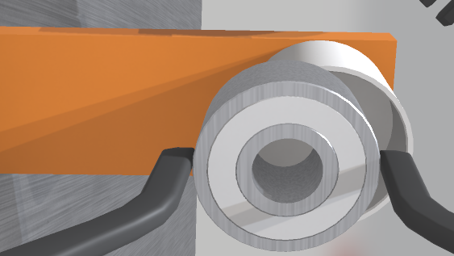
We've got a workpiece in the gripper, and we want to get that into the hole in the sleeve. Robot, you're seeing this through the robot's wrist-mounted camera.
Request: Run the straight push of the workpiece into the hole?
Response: Not yet. Tilt the workpiece's rear end 2.5° to the left, pivoting on its leading end. Shift the workpiece 9.7 mm to the right and 4.6 mm further from the camera. Then guide it straight in.
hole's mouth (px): x=324, y=151
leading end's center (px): x=284, y=138
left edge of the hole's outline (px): x=243, y=157
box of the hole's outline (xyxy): [243, 73, 406, 222]
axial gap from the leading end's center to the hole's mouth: 1.0 mm
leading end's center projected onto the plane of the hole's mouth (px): x=284, y=136
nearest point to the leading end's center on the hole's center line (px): x=325, y=152
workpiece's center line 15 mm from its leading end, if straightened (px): x=284, y=167
